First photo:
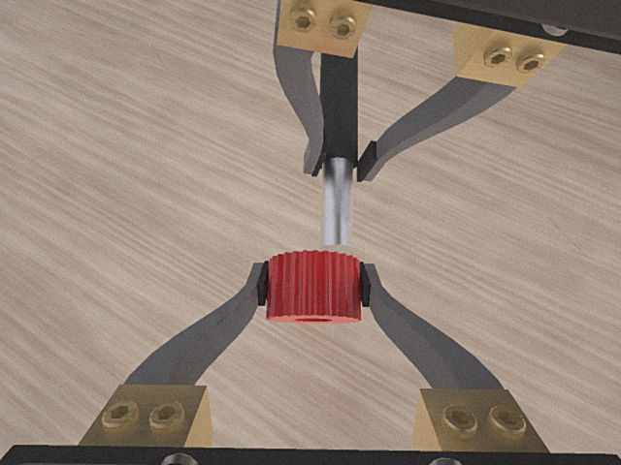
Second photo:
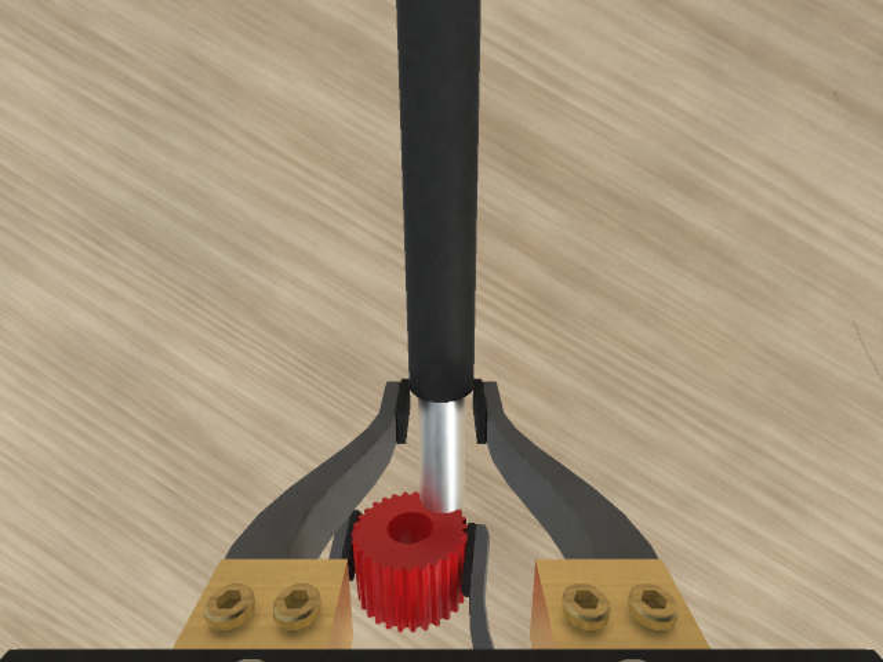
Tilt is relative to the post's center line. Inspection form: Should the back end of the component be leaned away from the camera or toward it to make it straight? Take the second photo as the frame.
The back end should be leaned 3° away from the camera.
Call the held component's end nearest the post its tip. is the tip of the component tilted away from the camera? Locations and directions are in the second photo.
yes
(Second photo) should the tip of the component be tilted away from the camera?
no
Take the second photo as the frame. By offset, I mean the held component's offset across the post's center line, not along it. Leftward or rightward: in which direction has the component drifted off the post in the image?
Leftward
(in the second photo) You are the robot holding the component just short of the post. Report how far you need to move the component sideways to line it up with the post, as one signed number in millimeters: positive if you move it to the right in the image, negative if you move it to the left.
+9.2 mm
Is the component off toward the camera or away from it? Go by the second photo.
toward
